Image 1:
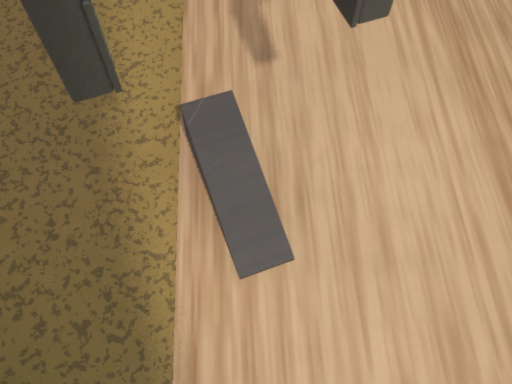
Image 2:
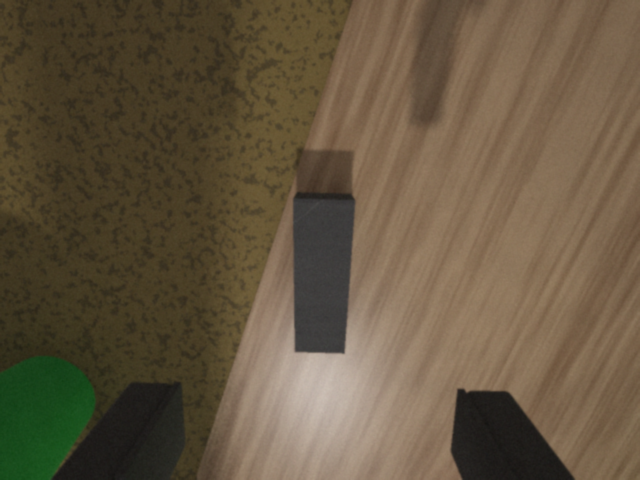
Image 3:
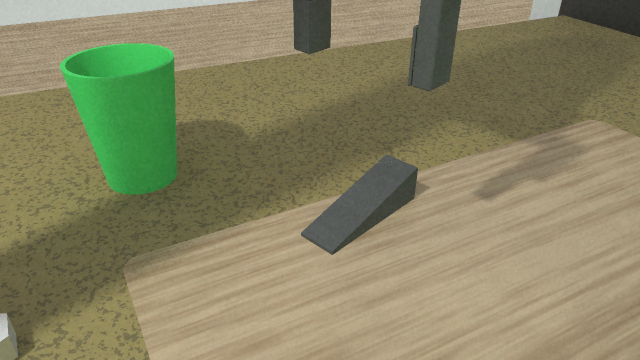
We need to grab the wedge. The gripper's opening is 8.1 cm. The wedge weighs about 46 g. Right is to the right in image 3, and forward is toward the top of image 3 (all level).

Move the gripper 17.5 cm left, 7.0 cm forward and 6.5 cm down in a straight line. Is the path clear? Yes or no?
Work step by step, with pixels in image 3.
Path of the gripper's tip: (365, 65) to (144, 111)
Height above the table: 12.2 cm to 5.7 cm
After 10.9 cm, a finger hits the cup at (173, 56).
Answer: No
